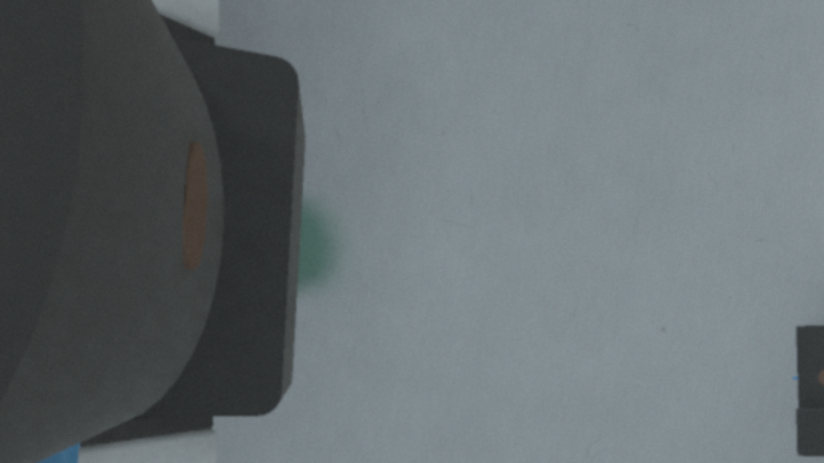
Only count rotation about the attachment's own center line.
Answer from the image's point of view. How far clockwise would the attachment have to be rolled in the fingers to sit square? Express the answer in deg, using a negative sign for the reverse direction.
-2

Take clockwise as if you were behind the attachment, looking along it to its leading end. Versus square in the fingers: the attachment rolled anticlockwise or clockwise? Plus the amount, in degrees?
2° clockwise
